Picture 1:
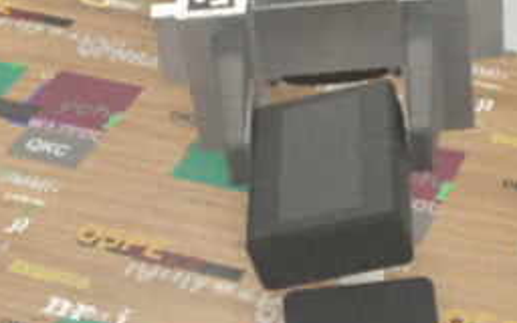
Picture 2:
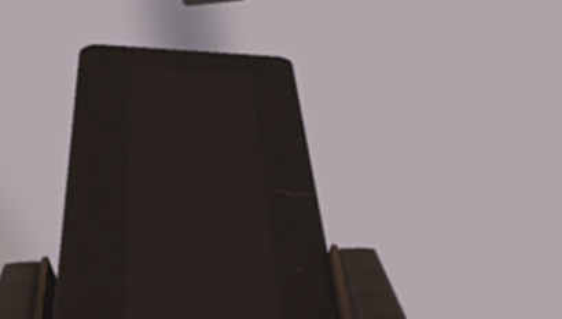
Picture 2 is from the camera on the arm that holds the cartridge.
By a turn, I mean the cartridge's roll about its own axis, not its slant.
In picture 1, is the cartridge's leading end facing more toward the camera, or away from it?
Toward
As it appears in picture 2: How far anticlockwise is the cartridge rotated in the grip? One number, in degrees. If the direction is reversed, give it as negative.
-10
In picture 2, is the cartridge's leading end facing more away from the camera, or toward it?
Away
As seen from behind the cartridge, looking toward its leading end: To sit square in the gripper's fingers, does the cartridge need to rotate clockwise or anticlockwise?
Anticlockwise
